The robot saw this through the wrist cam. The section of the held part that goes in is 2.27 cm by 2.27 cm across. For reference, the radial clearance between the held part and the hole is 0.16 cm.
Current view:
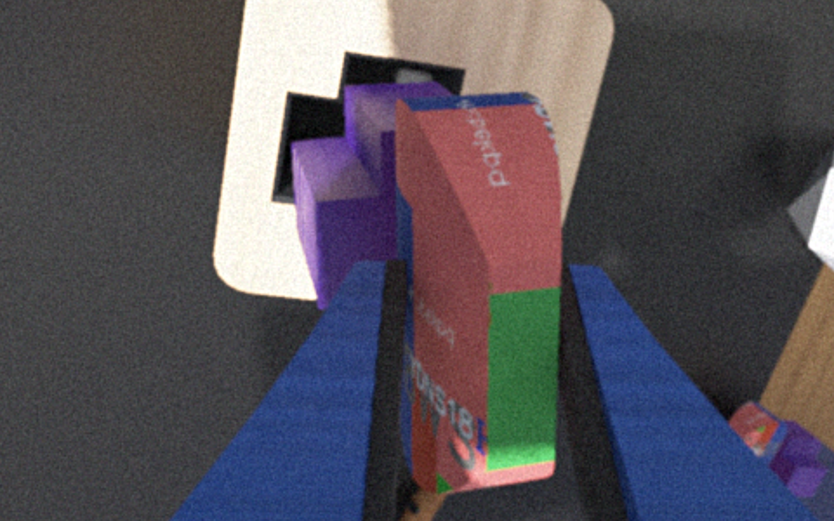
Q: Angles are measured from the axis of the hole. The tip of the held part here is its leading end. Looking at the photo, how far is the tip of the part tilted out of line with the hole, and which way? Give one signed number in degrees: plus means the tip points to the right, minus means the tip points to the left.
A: -8°

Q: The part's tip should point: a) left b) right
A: b

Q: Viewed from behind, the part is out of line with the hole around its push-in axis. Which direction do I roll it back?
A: Clockwise

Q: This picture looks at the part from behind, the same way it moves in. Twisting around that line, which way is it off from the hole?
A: Counterclockwise.

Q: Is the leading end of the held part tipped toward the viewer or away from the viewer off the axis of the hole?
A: away

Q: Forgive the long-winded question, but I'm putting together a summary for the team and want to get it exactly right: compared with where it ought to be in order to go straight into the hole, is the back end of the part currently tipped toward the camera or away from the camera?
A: Toward

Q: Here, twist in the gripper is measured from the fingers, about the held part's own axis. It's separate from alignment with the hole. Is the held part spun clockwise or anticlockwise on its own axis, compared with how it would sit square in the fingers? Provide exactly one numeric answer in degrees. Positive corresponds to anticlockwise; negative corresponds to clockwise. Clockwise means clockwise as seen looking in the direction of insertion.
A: 1

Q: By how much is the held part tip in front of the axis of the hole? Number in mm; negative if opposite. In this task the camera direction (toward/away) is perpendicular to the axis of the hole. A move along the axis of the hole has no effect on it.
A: 1

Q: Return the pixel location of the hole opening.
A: [386, 162]

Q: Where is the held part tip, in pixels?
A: [380, 162]

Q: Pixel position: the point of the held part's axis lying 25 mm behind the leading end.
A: [429, 232]

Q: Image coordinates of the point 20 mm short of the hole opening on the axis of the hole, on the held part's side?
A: [399, 234]

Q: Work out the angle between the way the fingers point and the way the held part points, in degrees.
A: 18

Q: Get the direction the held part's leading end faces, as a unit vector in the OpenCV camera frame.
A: [-0.24, -0.24, 0.94]

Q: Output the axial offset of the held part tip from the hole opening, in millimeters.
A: 2

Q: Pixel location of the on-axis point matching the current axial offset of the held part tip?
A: [387, 169]

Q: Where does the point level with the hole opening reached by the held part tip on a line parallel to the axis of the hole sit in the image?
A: [378, 156]
